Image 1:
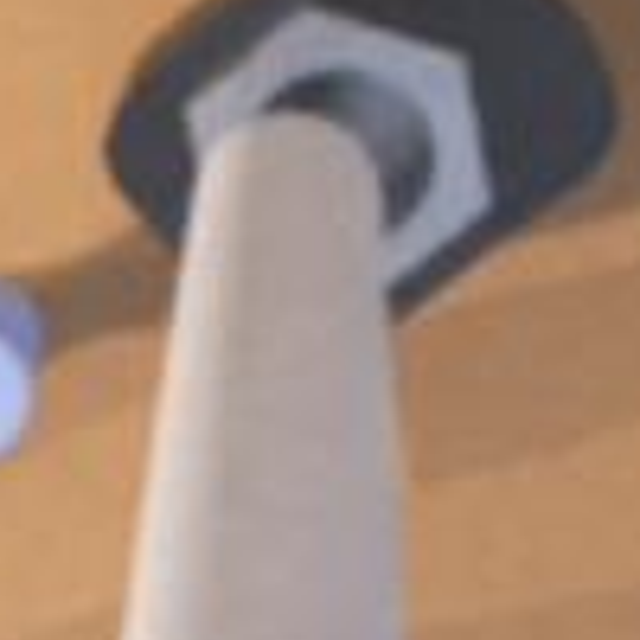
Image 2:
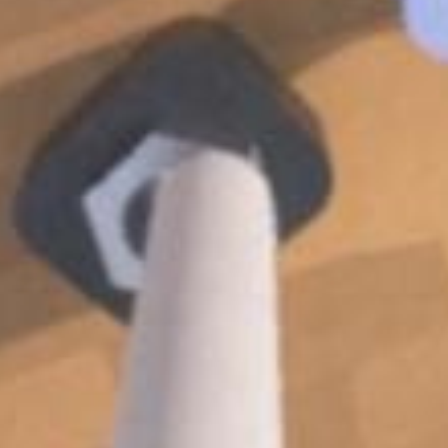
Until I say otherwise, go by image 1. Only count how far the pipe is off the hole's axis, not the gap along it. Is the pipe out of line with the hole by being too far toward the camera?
No

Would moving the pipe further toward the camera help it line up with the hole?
Yes

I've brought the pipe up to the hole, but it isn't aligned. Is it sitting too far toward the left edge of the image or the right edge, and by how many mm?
The left edge, 6 mm

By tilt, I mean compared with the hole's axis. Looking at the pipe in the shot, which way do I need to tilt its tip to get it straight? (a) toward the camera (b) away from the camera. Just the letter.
b
